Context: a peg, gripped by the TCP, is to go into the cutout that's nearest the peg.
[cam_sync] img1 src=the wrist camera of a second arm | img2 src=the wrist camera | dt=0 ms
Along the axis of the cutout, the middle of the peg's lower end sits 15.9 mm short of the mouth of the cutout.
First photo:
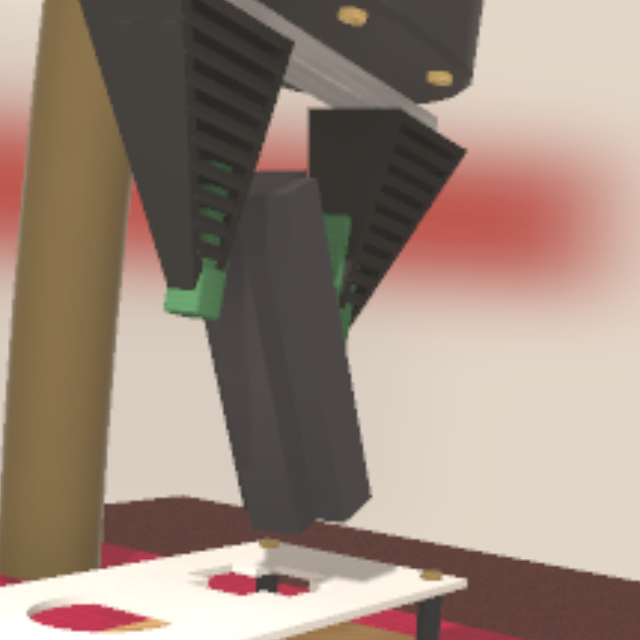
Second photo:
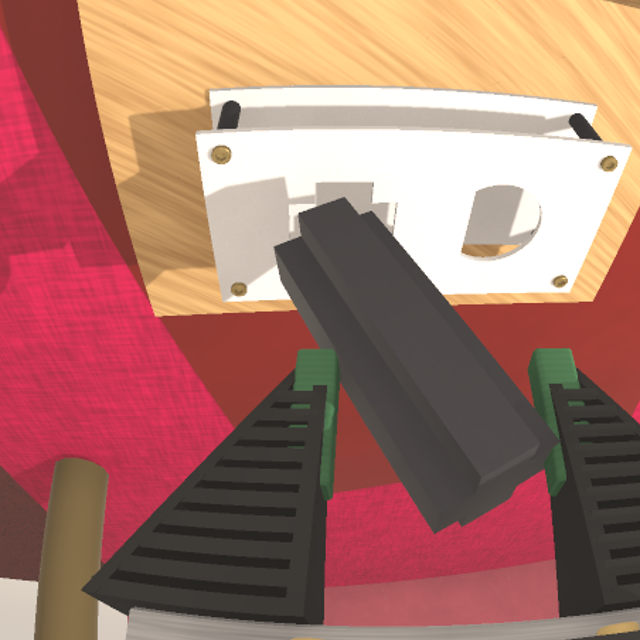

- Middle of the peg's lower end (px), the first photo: (307, 504)
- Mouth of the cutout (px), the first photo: (259, 579)
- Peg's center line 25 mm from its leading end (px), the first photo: (285, 390)
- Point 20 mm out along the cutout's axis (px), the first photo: (265, 481)
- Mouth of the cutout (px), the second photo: (342, 225)
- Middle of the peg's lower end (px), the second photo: (325, 245)
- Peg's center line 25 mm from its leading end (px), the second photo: (378, 320)
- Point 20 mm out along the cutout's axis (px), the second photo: (348, 279)
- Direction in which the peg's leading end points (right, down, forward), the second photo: [-0.49, -0.70, 0.52]
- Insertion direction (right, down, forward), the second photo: [-0.13, -0.78, 0.62]
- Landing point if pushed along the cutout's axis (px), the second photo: (322, 203)
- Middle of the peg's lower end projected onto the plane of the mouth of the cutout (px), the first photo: (302, 582)
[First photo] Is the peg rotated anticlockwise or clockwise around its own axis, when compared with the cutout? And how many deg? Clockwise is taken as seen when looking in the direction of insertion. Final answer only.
Anticlockwise, 6°
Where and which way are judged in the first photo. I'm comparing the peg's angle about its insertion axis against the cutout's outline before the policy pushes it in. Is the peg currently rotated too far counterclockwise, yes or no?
Yes.
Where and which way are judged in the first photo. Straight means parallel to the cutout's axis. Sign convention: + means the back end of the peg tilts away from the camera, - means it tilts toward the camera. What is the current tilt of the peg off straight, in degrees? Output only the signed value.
-18
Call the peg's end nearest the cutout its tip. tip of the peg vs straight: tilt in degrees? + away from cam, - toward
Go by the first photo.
+18°
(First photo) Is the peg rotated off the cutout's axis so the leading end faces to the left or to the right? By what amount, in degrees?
Right, 13°
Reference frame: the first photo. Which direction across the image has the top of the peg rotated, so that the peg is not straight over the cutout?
Left
